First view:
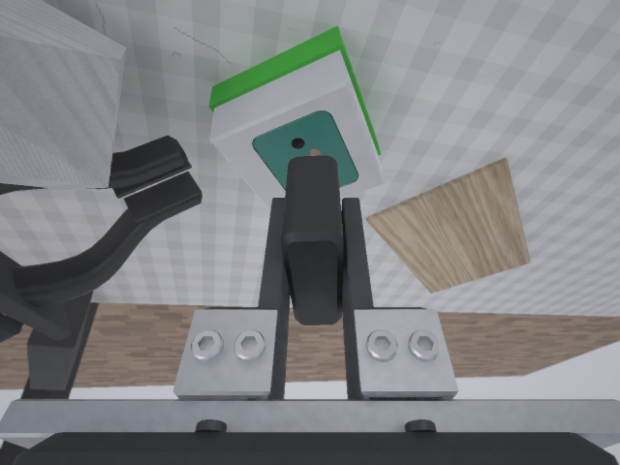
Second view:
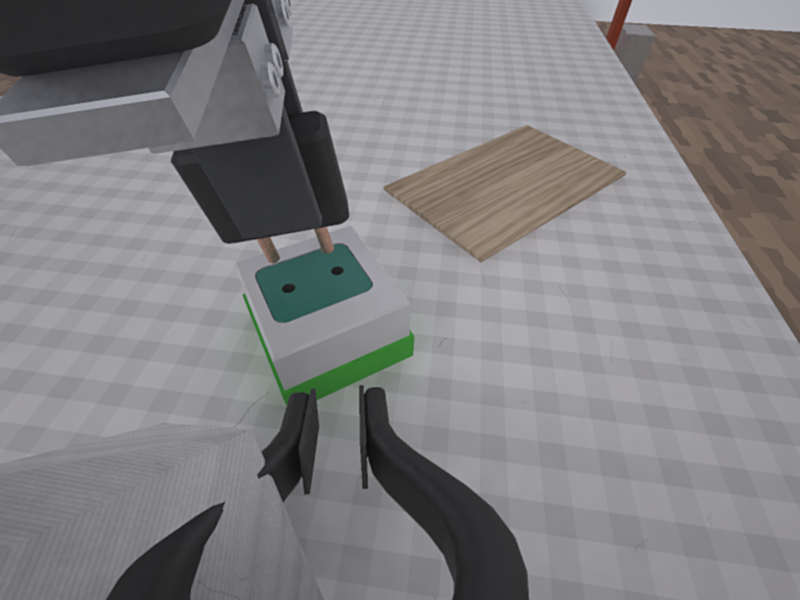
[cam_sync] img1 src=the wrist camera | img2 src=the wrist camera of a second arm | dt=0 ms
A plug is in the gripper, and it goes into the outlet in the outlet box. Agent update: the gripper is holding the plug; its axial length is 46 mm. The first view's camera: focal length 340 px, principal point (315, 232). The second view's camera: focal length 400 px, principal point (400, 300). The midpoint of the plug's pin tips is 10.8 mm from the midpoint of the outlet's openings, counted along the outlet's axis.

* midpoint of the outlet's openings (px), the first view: (308, 161)
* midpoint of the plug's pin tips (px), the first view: (315, 177)
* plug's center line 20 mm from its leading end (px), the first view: (315, 217)
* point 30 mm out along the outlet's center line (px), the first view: (315, 225)
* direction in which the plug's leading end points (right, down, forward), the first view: [0.00, -0.73, 0.68]
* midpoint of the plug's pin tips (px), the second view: (301, 254)
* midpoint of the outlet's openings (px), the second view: (313, 279)
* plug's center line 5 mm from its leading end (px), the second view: (297, 244)
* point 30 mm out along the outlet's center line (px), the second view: (299, 212)
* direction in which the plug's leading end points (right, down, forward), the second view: [0.10, 0.59, 0.80]
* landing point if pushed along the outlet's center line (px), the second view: (306, 276)
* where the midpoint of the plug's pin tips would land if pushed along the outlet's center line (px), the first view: (313, 156)
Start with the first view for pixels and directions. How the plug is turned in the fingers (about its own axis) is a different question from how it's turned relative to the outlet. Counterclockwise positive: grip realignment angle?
-3°
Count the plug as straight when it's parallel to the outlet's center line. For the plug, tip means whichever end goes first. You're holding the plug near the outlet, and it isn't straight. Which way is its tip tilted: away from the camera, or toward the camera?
away
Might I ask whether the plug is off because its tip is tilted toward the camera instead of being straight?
No
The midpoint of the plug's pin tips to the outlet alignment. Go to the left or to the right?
left
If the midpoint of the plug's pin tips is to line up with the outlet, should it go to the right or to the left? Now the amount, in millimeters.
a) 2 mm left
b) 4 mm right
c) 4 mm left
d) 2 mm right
a
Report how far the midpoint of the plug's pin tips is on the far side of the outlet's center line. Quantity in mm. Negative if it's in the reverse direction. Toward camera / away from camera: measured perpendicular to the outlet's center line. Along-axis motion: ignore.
-3
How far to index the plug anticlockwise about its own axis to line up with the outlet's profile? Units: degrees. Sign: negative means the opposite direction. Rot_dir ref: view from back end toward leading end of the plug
21
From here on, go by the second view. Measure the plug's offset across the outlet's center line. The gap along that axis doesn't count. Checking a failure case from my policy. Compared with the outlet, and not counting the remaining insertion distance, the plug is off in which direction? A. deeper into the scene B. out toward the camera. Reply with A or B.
A
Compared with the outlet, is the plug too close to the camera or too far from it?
Too far
